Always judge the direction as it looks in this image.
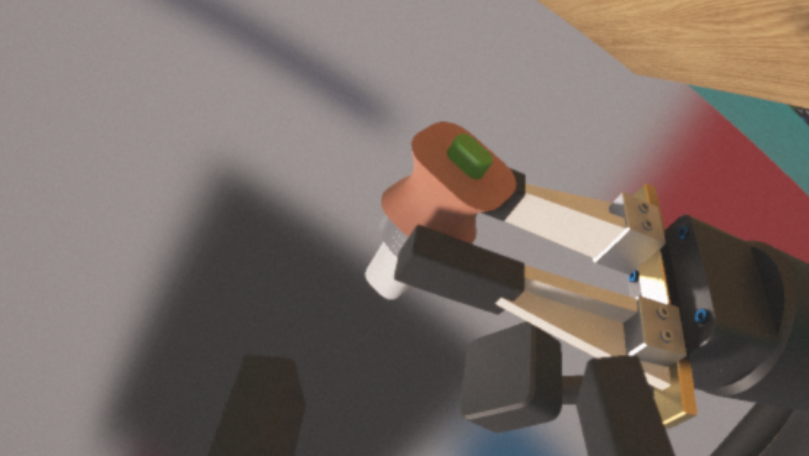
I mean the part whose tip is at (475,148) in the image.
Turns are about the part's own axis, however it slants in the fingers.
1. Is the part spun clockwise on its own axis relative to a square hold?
yes
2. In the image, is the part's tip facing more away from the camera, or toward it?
toward
